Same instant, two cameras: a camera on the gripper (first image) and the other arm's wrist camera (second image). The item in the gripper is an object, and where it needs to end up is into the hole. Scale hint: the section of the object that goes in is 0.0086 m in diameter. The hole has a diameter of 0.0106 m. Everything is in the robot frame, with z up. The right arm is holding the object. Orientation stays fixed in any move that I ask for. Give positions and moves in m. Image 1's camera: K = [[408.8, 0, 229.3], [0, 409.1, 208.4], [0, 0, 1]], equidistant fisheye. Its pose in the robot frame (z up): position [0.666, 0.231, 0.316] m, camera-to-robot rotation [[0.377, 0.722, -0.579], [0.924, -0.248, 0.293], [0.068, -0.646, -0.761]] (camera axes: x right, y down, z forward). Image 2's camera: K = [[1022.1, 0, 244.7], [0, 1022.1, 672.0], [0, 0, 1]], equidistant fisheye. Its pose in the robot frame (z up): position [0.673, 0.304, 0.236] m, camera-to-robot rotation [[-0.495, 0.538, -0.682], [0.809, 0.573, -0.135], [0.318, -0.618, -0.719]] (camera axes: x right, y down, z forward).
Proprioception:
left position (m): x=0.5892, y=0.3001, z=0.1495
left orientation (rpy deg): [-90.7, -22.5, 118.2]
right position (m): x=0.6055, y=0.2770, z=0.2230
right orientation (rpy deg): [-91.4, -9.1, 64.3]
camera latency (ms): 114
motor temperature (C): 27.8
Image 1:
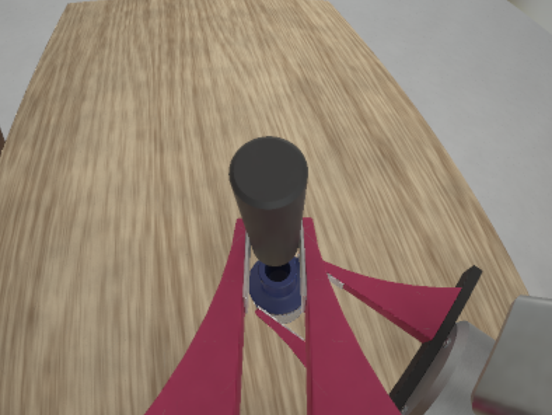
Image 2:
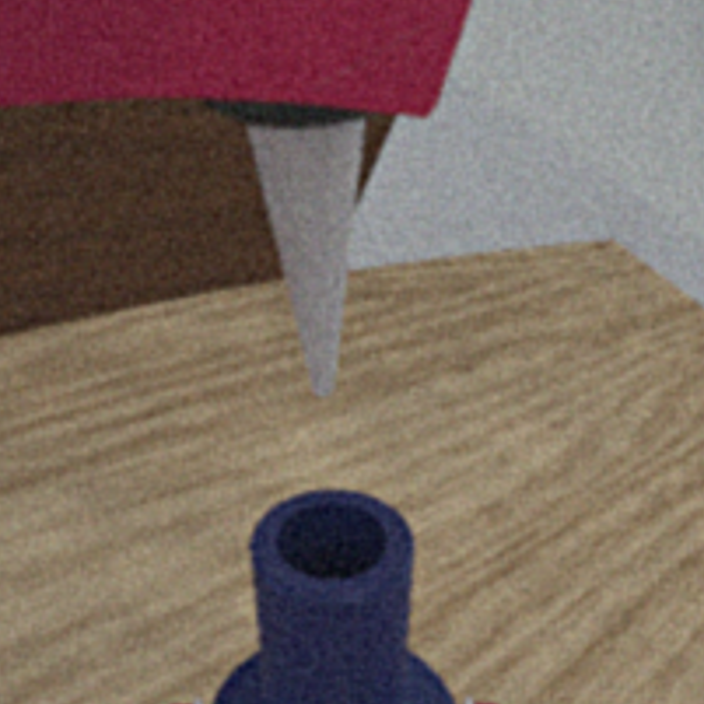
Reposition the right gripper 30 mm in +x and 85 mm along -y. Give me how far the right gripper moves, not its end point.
x=0.0300, y=-0.0850, z=0.0000
